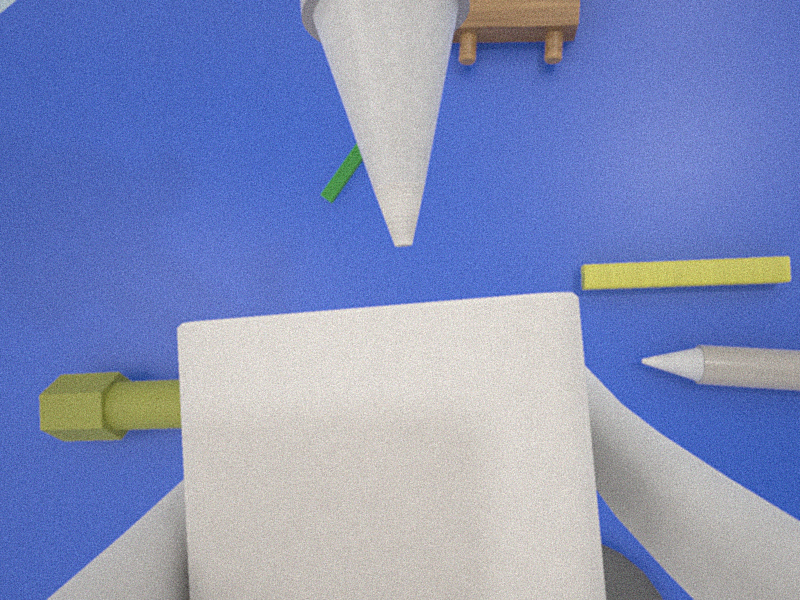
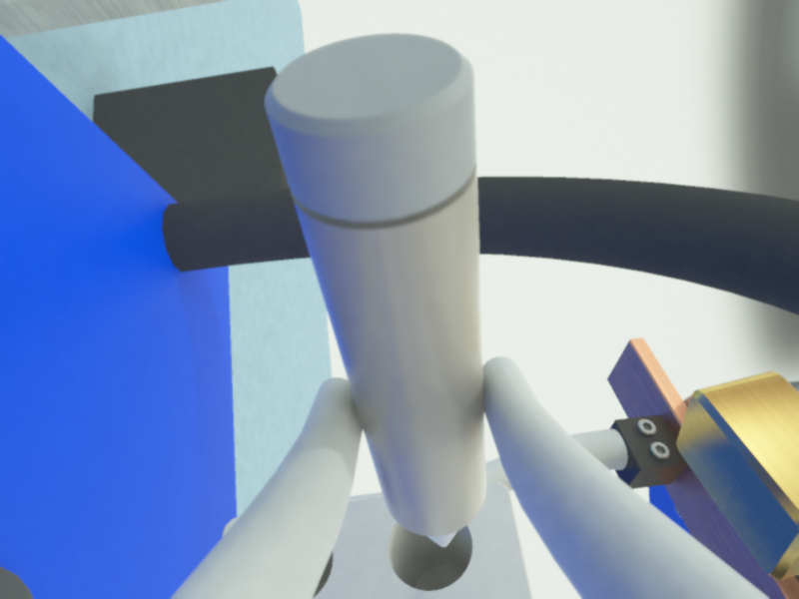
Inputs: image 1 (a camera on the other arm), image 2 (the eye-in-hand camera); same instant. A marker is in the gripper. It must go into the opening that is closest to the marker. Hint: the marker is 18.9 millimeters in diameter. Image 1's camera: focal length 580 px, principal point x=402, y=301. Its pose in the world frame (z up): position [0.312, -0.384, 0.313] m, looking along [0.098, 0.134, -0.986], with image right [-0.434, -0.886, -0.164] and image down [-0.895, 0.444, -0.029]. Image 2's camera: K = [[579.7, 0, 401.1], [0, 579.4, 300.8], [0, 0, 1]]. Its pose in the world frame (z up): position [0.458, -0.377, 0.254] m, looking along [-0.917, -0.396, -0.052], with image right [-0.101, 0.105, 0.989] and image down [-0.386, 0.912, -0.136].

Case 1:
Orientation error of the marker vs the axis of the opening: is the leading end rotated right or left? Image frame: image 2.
Left

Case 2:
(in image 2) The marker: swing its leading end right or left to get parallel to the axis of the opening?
Right

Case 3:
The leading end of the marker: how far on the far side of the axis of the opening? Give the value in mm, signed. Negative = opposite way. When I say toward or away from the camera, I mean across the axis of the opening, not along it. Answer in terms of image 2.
-3.5

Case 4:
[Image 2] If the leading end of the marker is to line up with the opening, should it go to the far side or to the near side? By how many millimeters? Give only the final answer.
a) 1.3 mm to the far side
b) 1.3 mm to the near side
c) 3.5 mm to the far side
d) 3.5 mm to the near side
c

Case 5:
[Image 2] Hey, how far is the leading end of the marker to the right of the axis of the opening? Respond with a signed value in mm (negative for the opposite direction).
3.1

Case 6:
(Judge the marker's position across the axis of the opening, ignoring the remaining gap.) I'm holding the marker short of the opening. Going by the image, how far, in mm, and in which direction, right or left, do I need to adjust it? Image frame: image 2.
3.1 mm, left
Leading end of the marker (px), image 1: x=403, y=245
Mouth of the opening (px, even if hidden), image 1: x=437, y=312
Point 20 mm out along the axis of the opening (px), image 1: x=424, y=143
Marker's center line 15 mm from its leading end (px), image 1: x=393, y=112
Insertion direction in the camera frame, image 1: [0.07, 1.00, -0.06]
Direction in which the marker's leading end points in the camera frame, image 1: [0.08, 1.00, -0.03]
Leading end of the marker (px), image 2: x=443, y=542
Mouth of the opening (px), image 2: x=429, y=545
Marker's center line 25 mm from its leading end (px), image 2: x=434, y=487
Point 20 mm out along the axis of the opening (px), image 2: x=417, y=506
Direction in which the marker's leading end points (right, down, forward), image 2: [0.12, 0.70, 0.70]
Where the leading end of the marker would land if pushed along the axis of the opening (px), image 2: x=447, y=556
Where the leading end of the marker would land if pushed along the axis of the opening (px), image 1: x=408, y=313
